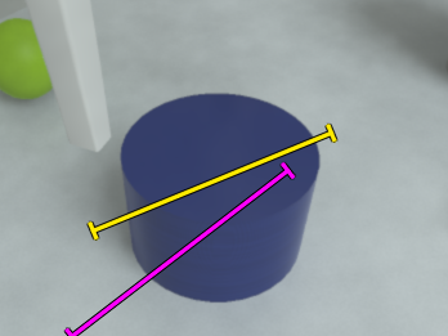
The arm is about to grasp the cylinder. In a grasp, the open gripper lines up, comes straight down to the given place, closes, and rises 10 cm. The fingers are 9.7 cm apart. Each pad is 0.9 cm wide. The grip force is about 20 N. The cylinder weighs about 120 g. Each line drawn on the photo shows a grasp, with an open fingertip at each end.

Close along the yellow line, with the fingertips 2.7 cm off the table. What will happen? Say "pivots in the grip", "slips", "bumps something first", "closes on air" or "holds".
holds
